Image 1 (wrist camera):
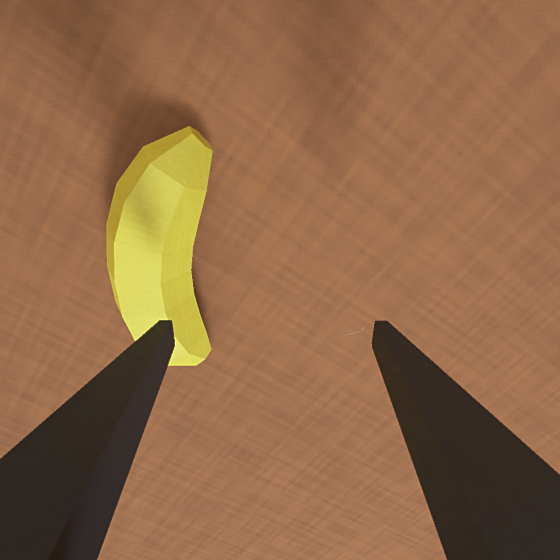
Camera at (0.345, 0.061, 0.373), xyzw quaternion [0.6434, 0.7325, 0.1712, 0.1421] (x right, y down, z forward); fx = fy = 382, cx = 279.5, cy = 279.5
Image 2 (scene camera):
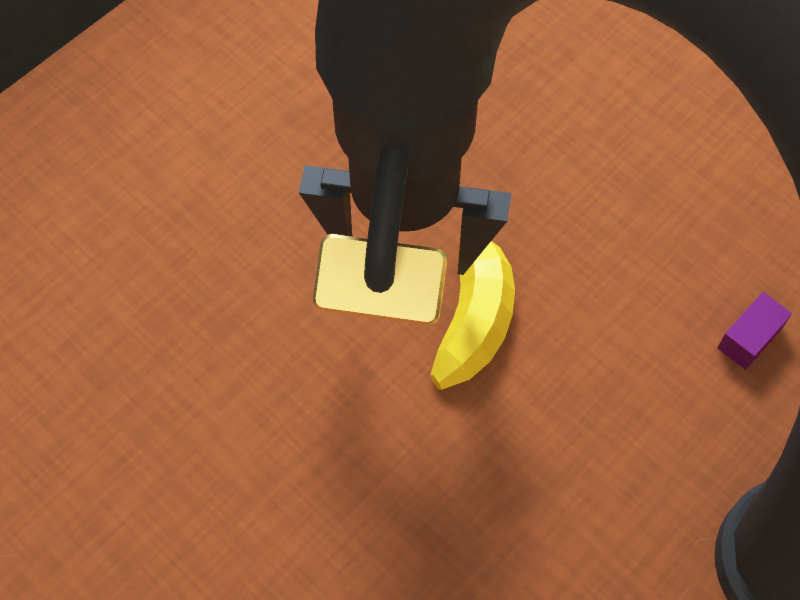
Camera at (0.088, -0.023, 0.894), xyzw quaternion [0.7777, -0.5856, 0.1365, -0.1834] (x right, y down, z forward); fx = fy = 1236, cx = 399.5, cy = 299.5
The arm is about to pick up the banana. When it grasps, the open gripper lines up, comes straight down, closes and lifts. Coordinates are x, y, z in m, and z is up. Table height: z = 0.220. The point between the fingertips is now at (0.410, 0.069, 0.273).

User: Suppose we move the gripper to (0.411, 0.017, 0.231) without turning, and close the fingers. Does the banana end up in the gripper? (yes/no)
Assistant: yes

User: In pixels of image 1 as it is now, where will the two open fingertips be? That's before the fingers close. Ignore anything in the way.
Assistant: (68, 263) and (223, 264)

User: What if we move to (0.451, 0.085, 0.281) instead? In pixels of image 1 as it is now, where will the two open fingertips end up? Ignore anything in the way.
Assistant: (214, 450) and (395, 450)

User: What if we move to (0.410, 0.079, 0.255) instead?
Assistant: (213, 307) and (388, 307)

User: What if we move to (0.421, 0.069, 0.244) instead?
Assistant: (191, 314) and (349, 314)

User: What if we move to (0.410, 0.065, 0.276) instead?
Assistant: (160, 335) and (364, 336)
